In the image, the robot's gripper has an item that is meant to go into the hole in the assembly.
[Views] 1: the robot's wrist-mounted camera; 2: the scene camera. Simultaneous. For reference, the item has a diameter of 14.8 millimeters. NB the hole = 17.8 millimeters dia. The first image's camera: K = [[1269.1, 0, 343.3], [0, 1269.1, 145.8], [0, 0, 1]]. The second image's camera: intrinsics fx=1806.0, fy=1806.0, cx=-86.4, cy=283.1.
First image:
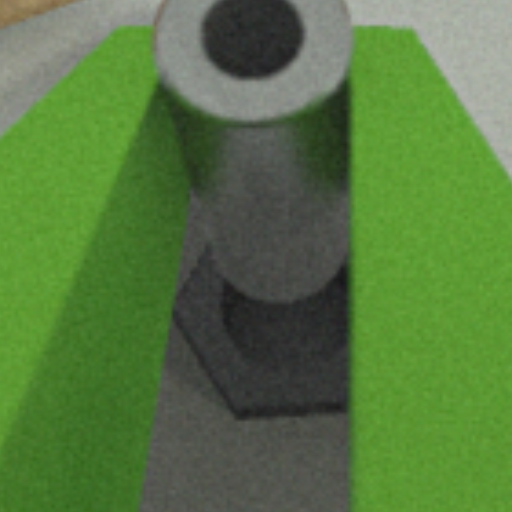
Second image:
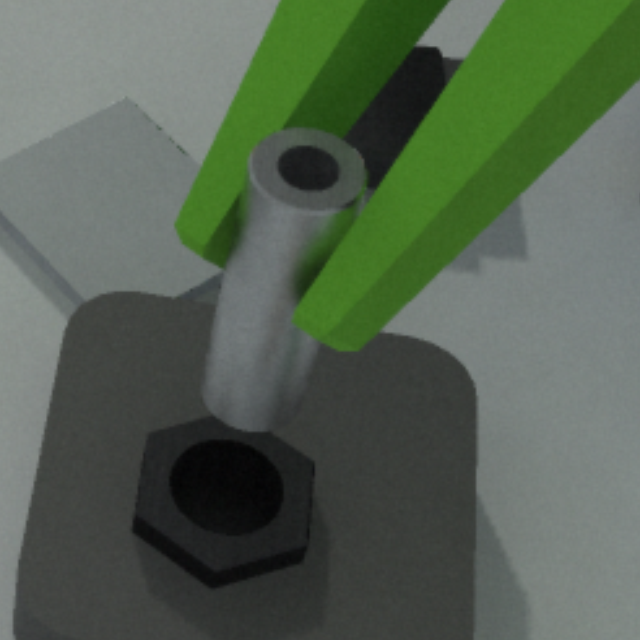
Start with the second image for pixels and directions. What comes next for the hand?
It's lined up and straight, so slide it straight in.
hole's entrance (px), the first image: [290, 302]
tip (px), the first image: [279, 235]
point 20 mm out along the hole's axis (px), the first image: [283, 254]
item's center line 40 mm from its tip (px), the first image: [257, 73]
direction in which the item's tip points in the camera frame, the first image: [0.00, 0.38, 0.92]
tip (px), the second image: [251, 389]
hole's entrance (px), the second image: [226, 486]
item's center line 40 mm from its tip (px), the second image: [299, 205]
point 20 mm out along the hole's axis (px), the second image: [245, 412]
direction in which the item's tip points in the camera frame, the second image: [-0.01, 0.63, 0.78]
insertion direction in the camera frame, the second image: [-0.01, 0.63, 0.78]
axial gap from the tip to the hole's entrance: 26.1 mm
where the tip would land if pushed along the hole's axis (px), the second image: [226, 488]
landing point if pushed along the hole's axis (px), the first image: [288, 300]
